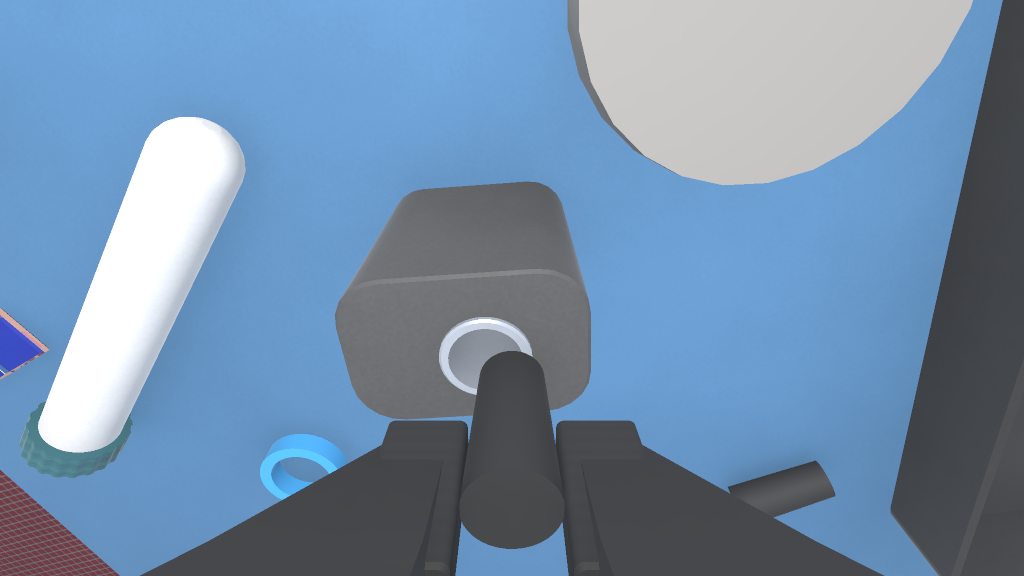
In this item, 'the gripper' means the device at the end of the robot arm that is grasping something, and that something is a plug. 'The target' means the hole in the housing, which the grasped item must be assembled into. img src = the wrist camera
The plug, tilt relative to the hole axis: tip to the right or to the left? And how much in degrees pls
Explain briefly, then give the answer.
Tip at (511, 379)
20 mm back along its center line: (511, 463)
If it were straight, that would be at (512, 474)
The difference has a component of 1.0 px to the left
At about 7.61 px/mm, that's 1.0 / 7.61 = 0.1 mm
Its rear end leans asin(0.1 / 20) = 0° that way
So: 0°
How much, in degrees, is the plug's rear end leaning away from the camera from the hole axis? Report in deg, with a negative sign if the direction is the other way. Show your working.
Tip at (511, 379)
20 mm back along its center line: (511, 463)
If it were straight, that would be at (512, 474)
The difference has a component of 10.2 px nearer to the camera
At about 5.48 px/mm, that's 10.2 / 5.48 = 1.9 mm
Its rear end leans asin(1.9 / 20) = 5° that way, so its tip points further from the camera
So: -5
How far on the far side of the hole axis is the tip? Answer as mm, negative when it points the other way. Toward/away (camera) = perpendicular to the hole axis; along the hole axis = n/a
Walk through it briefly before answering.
Tip at (511, 379), hole at (485, 360)
Gap along the axis ≈ 0.7 mm
Pushed straight in, it lands at (511, 376)
Its miss has a component of 15.5 px further from the camera
Scale that way ≈ 4.87 px/mm
Offset = 15.5 / 4.87 = 3.2 mm
So: 3.2
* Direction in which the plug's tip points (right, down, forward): [0.00, -0.38, 0.92]
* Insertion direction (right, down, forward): [0.00, -0.47, 0.88]
